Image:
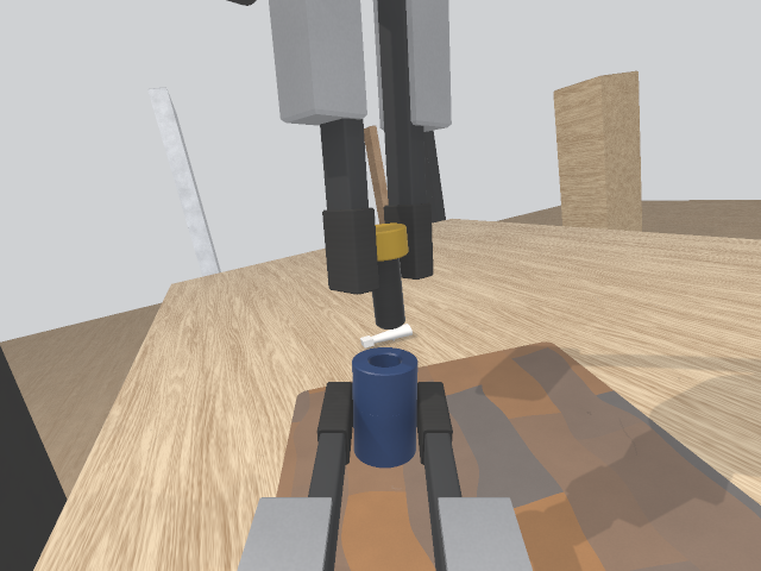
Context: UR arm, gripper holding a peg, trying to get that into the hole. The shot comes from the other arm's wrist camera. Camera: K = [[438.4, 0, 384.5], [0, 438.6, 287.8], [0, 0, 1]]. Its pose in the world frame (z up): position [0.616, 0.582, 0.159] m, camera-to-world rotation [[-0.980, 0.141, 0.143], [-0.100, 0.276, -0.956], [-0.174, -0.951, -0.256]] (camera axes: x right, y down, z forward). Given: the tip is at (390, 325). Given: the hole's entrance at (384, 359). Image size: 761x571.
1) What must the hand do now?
Tilt the peg's back end 6 degrees to the right, pivoting on its tip. Move the peg 2.0 mm to the left and 4.0 mm nearer to the camera. Then push it straight in.

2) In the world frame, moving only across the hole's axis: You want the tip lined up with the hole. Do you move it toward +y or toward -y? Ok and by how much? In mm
4.2 mm +y

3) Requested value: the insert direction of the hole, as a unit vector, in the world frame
[0.17, 0.02, -0.98]
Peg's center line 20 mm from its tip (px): (384, 268)
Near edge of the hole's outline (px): (384, 366)
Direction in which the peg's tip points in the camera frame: [0.11, 0.95, 0.29]
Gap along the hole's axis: 10.9 mm
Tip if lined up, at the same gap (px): (384, 329)
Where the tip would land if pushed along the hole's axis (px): (390, 354)
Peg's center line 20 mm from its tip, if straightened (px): (391, 267)
